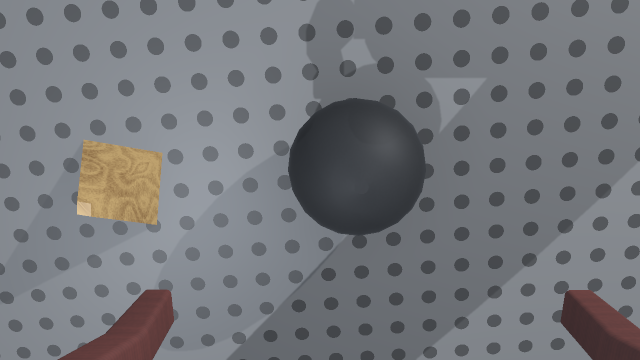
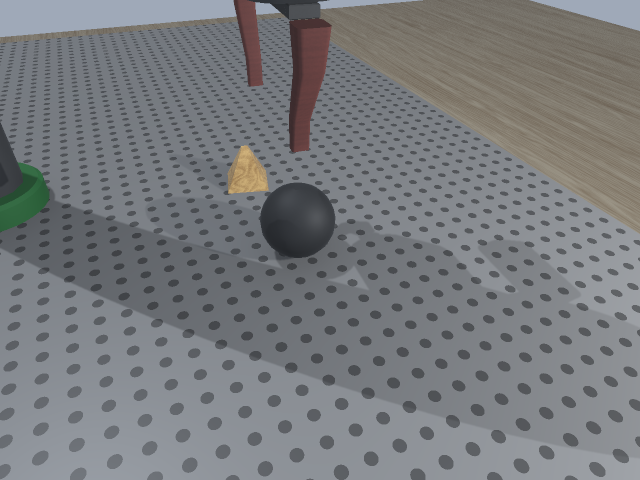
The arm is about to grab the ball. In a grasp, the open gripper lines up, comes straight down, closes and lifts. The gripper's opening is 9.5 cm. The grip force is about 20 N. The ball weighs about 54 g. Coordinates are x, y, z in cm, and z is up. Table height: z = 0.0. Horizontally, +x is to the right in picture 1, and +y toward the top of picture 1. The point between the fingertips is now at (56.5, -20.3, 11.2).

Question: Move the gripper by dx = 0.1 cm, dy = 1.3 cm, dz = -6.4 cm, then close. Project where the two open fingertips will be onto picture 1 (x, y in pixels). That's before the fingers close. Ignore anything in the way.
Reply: (226, 182) and (485, 182)

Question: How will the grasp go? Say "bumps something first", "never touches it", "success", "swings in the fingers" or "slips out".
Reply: slips out
